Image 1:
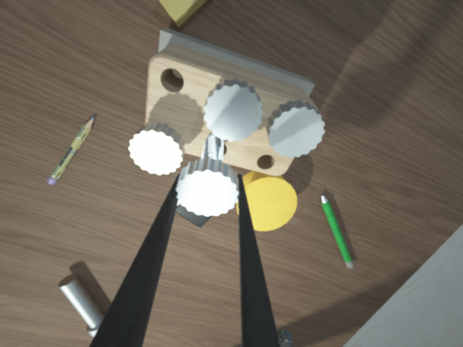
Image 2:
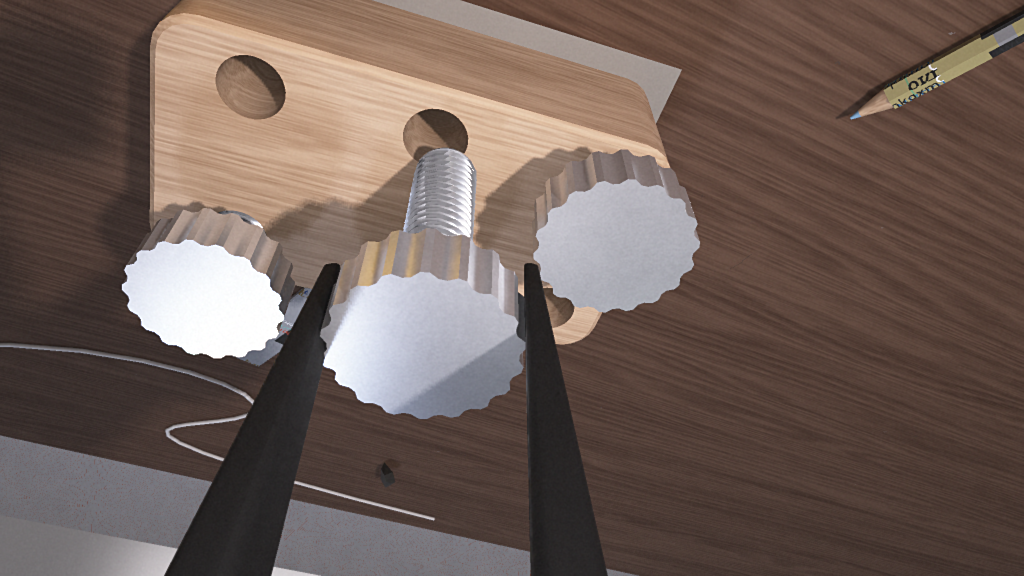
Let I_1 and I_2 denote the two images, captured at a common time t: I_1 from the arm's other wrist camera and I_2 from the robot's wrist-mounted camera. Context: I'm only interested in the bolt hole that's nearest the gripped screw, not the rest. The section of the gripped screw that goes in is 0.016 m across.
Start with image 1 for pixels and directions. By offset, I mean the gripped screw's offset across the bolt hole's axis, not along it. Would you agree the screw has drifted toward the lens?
Yes

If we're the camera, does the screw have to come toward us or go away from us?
away from us
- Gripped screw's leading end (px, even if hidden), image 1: (214, 142)
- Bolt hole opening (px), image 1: (217, 149)
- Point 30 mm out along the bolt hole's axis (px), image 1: (215, 170)
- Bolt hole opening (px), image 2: (435, 138)
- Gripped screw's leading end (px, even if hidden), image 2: (445, 173)
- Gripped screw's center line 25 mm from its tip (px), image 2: (438, 230)
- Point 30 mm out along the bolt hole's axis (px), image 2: (425, 205)
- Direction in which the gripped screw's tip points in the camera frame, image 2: [0.00, -0.64, 0.77]
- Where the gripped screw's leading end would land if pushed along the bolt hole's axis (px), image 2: (446, 168)
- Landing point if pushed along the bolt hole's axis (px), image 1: (214, 140)

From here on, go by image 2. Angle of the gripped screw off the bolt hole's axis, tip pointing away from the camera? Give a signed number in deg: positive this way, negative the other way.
0
